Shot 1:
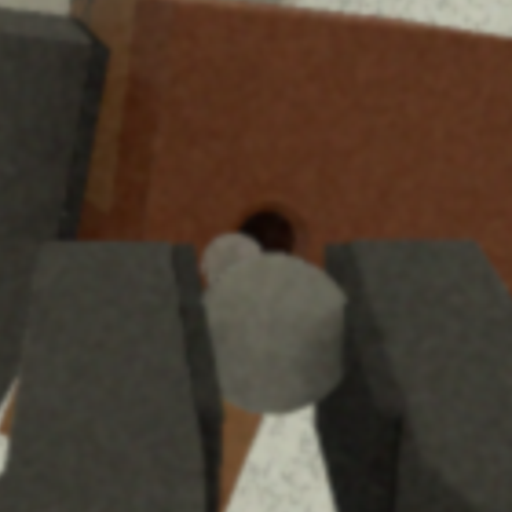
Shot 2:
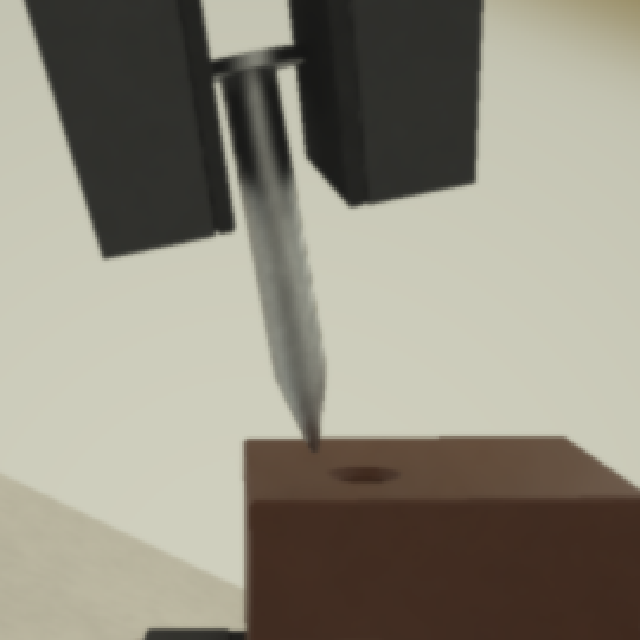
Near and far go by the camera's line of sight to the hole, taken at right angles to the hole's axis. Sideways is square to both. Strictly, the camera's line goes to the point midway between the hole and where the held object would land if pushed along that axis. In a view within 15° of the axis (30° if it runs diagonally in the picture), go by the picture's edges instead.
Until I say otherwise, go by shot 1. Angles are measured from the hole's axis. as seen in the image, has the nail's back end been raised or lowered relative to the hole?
it's been lowered.
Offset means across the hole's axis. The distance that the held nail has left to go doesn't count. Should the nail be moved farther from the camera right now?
Yes
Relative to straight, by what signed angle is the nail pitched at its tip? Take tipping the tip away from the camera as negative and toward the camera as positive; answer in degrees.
-9°
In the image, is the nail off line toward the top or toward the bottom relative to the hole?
Toward the bottom
